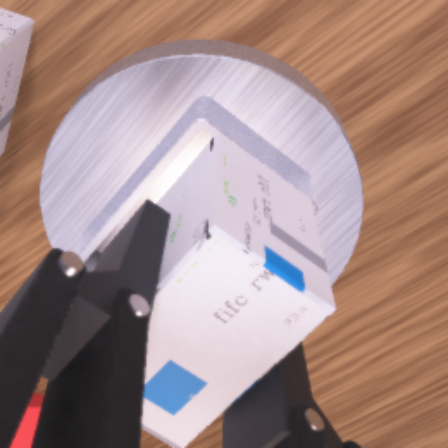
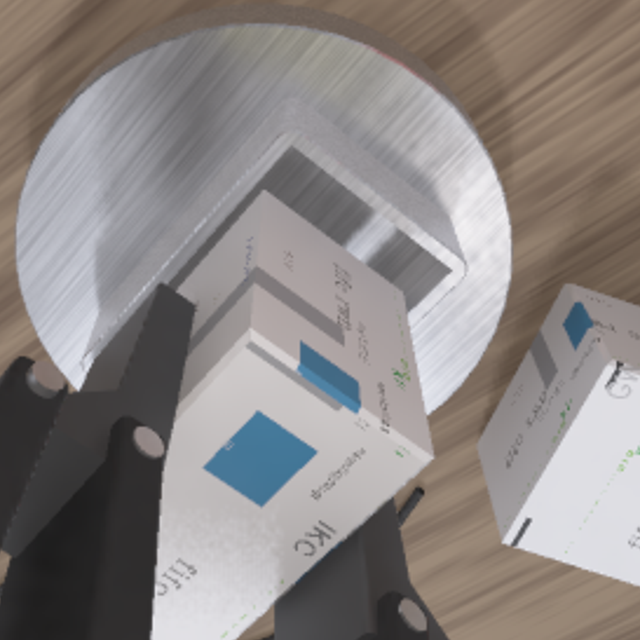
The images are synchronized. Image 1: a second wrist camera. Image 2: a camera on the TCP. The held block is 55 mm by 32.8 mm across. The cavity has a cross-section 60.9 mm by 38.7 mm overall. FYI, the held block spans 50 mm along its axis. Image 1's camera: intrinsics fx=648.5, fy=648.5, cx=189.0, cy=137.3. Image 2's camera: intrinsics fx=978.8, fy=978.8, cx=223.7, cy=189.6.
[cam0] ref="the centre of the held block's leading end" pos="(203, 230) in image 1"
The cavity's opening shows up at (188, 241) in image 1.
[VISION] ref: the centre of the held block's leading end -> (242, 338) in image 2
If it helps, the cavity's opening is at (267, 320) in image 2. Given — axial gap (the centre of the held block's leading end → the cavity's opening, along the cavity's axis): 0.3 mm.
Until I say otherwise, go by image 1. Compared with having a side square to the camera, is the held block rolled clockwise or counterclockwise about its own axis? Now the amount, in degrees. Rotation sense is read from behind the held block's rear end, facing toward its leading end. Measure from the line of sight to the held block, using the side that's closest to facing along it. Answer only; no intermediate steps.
clockwise, 34°

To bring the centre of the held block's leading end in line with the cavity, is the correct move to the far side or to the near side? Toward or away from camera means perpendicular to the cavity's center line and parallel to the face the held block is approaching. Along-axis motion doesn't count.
far side

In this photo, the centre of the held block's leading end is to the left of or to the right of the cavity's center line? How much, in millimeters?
right, 4 mm

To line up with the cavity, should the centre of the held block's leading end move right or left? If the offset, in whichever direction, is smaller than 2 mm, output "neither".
left

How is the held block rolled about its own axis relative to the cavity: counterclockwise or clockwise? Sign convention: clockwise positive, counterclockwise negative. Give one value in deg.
-1

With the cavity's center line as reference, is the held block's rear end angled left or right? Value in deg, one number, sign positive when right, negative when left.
1

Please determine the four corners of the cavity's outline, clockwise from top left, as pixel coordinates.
(201, 128), (308, 209), (176, 338), (76, 270)

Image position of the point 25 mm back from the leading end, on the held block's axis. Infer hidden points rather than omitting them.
(200, 282)

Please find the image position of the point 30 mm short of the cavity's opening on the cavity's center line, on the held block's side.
(179, 305)

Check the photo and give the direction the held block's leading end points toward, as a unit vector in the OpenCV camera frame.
[0.06, -0.40, 0.91]

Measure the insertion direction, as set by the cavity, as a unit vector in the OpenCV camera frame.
[0.07, -0.39, 0.92]

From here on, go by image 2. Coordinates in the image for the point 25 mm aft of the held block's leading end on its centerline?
(234, 416)

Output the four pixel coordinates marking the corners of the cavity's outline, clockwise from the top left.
(291, 144), (452, 270), (246, 470), (94, 366)

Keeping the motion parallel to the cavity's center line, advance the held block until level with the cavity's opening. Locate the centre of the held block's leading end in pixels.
(242, 337)

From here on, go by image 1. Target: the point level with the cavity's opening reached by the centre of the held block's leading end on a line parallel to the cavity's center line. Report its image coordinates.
(203, 229)

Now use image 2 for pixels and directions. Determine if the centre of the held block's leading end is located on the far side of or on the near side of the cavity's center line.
far side

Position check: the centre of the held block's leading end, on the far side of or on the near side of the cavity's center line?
far side
